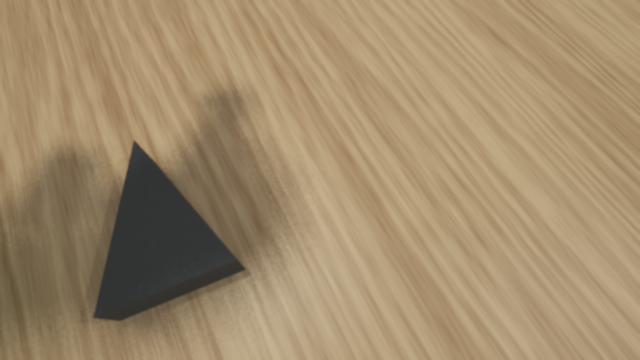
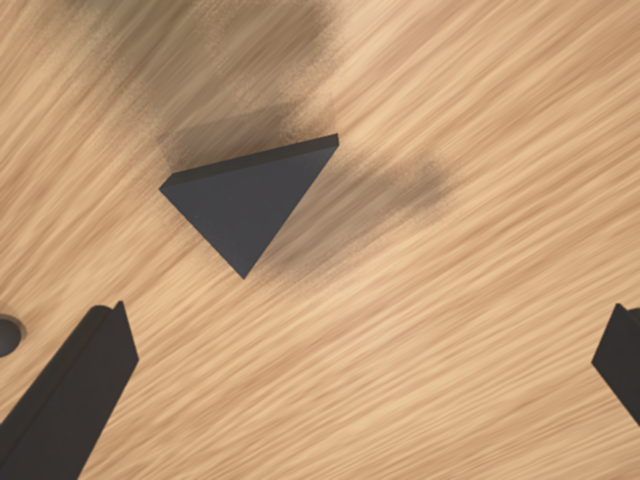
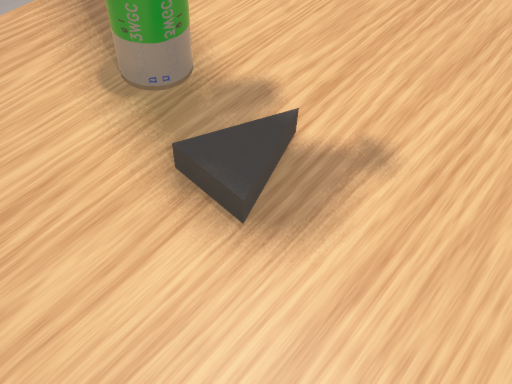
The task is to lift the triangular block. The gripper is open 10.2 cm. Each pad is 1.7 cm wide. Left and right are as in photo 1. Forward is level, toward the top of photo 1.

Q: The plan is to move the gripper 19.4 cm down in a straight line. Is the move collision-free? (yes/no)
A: no
